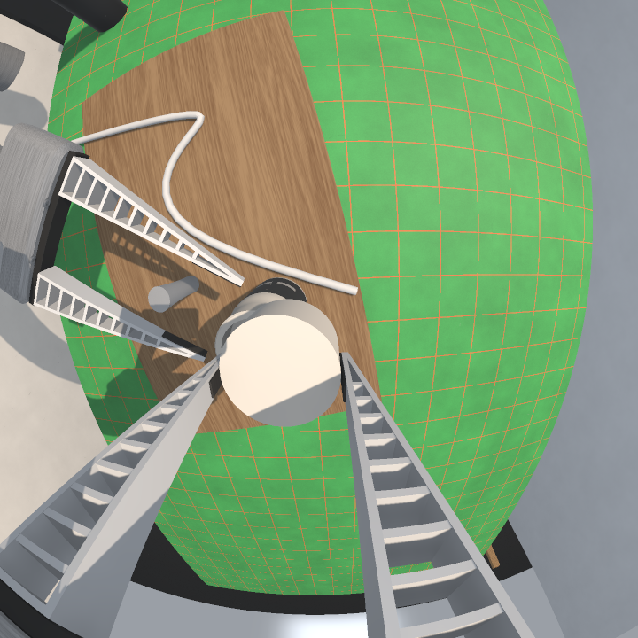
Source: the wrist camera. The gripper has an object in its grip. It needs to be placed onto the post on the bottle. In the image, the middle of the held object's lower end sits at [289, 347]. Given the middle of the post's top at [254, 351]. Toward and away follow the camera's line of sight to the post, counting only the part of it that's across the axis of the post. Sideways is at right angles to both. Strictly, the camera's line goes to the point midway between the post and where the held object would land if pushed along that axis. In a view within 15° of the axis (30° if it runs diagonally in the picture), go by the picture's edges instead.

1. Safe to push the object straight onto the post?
No. Tilt the object's tail end 3 degrees right and 2 degrees away from the camera, pivoting on its leading end. Move the object 15.3 mm left and 13.1 mm away from the camera. Then slide it straight on.
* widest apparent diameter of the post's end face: 80 px
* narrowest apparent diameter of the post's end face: 71 px
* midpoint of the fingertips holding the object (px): [284, 359]
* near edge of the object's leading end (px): [308, 303]
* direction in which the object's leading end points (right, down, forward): [0.03, -0.25, 0.97]
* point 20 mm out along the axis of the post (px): [244, 369]
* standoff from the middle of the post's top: 7.8 mm
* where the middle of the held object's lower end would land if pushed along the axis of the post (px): [290, 341]
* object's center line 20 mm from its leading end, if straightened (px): [284, 366]
